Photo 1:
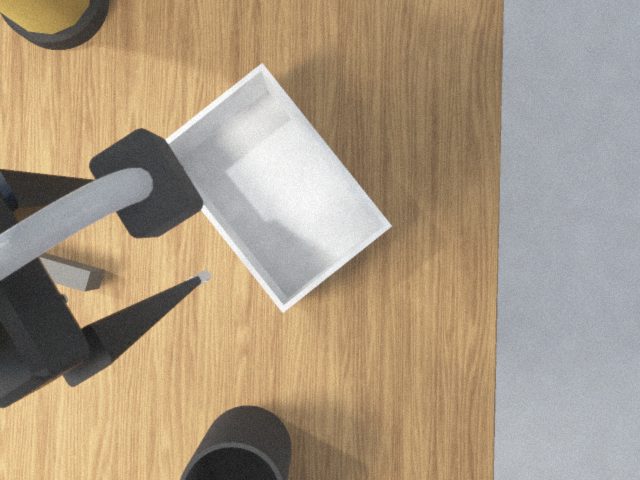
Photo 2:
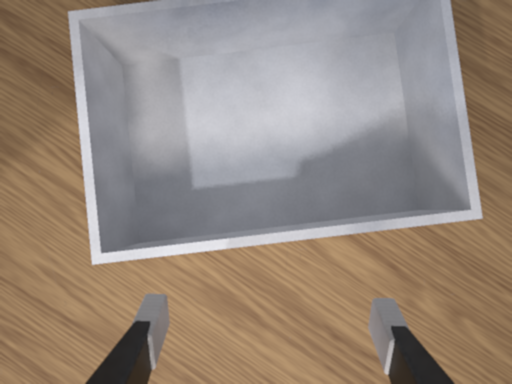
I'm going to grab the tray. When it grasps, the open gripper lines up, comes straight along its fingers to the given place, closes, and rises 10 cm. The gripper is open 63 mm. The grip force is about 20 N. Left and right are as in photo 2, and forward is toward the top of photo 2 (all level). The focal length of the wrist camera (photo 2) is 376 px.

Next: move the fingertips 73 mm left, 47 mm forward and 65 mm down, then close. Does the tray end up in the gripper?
Yes.

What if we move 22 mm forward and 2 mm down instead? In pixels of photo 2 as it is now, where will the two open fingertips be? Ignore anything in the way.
(171, 239) and (366, 243)

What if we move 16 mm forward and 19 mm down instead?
(181, 250) and (353, 253)

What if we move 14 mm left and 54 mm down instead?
(166, 278) and (304, 281)

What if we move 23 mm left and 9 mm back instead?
(95, 336) and (296, 340)

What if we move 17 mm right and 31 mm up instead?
(209, 344) and (482, 349)

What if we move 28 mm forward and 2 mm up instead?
(168, 219) and (370, 222)
